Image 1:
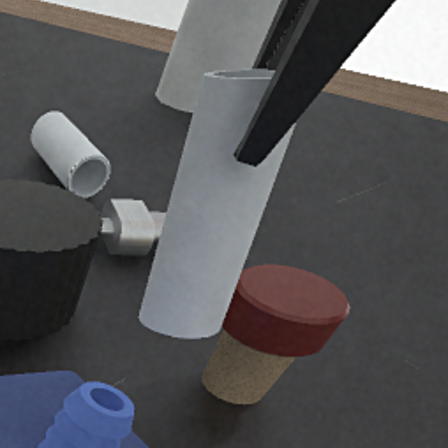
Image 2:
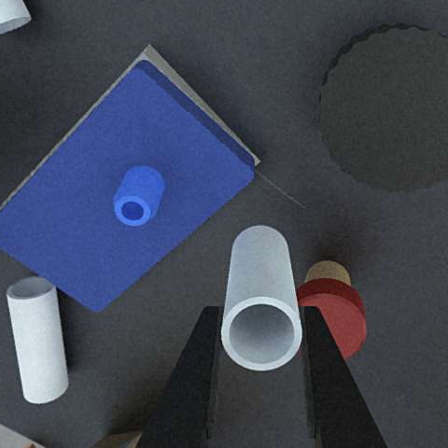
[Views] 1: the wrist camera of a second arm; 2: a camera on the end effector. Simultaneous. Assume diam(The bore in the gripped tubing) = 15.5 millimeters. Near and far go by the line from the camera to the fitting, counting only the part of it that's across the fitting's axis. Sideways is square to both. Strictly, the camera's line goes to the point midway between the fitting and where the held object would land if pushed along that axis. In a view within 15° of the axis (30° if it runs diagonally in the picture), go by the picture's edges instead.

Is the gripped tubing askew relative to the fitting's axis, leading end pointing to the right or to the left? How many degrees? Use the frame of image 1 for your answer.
Right, 15 deg
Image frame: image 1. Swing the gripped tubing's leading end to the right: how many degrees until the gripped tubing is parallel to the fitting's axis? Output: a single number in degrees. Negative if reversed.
-15
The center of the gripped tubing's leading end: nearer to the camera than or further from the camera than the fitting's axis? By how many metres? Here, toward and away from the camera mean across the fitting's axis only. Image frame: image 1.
Further, 0.0445 m
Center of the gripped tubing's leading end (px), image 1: [178, 322]
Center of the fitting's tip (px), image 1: [107, 399]
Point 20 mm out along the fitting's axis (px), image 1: [159, 316]
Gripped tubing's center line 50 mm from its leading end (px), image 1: [251, 92]
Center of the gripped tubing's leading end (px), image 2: [260, 252]
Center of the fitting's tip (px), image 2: [132, 211]
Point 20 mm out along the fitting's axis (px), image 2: [117, 246]
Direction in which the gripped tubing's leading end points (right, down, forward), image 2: [-0.01, -0.20, 0.98]
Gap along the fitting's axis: 0.0038 m
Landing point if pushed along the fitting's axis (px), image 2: [260, 245]
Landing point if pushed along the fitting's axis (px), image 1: [170, 335]
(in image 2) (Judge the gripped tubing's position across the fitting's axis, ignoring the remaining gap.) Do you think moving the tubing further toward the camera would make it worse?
No
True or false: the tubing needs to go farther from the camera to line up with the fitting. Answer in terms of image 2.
False
